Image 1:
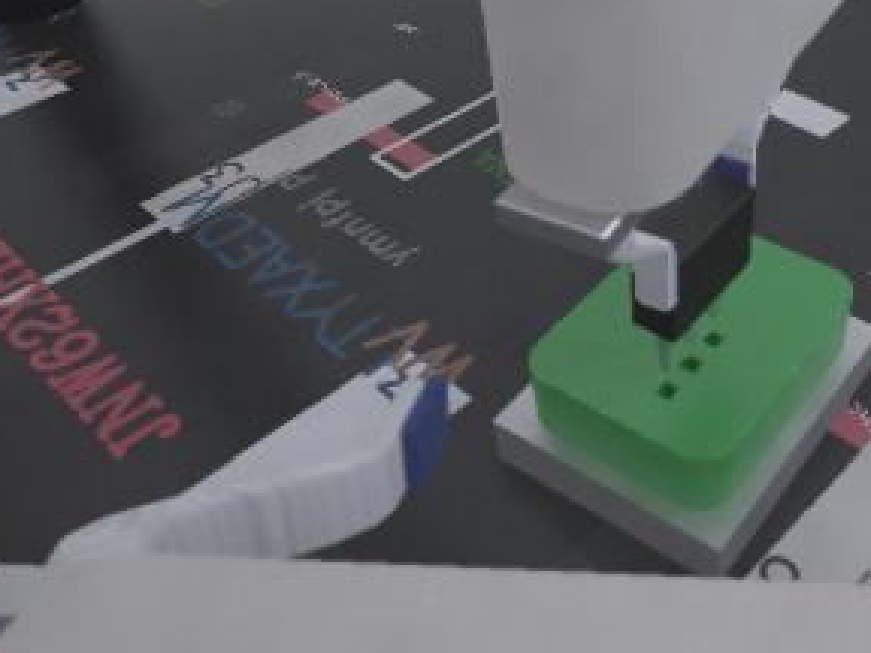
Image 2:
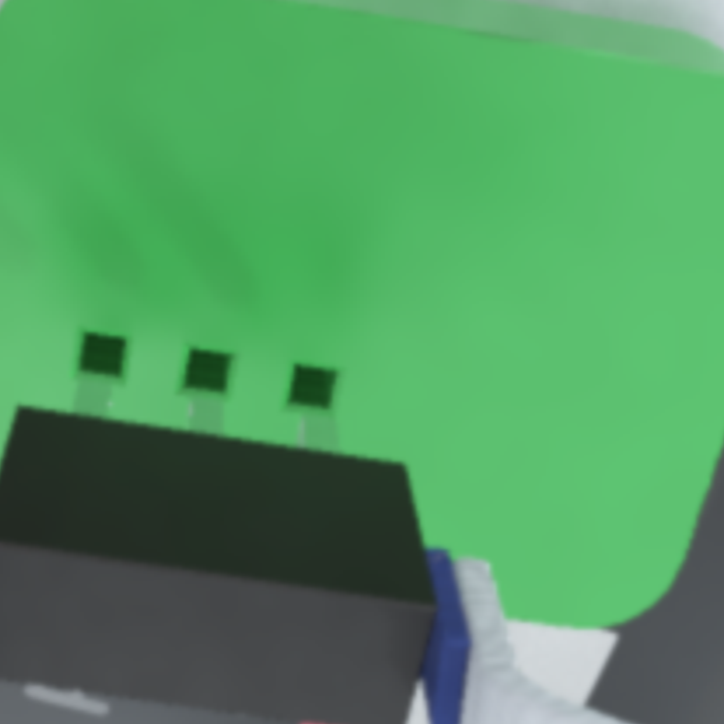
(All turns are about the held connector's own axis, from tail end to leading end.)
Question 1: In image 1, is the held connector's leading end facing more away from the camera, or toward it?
Away

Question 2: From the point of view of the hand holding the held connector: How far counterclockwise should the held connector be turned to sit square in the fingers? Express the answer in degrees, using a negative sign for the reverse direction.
+7

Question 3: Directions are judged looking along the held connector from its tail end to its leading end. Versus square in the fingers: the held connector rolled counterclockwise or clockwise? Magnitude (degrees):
Clockwise, 7 deg

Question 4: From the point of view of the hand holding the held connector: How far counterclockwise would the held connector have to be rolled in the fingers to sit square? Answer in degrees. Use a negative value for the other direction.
+7
